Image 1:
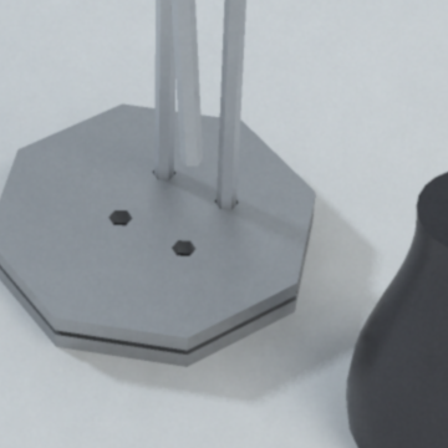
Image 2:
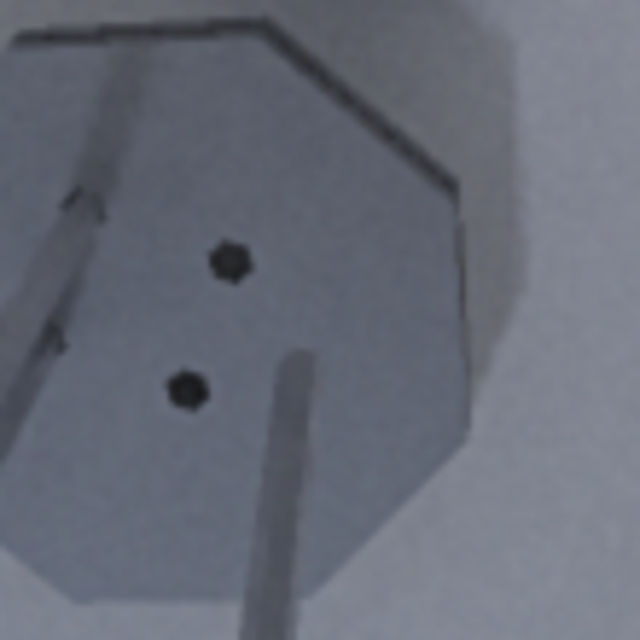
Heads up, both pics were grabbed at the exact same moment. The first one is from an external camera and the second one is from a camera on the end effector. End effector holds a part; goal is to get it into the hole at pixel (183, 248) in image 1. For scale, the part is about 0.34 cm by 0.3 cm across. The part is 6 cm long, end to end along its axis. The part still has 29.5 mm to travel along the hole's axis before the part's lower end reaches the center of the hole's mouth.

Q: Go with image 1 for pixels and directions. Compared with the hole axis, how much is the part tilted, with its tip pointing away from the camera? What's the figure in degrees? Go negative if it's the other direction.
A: +2
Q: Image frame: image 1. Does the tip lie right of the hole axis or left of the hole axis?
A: right
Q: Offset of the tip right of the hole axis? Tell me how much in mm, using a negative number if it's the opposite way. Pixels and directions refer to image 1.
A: +1
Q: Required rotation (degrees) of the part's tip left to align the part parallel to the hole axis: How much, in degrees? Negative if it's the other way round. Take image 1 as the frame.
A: +3
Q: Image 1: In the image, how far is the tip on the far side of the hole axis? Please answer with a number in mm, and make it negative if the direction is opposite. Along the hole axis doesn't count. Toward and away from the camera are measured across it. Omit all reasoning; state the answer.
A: -10
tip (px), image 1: (191, 160)
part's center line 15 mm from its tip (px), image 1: (188, 88)
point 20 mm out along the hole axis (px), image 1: (185, 161)
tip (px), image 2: (301, 366)
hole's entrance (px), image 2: (230, 262)
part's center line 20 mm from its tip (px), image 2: (285, 498)
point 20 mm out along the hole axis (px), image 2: (196, 352)
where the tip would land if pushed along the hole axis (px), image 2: (338, 230)
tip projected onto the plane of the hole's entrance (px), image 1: (188, 291)
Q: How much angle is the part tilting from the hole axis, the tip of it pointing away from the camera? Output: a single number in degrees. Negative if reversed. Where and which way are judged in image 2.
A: -1
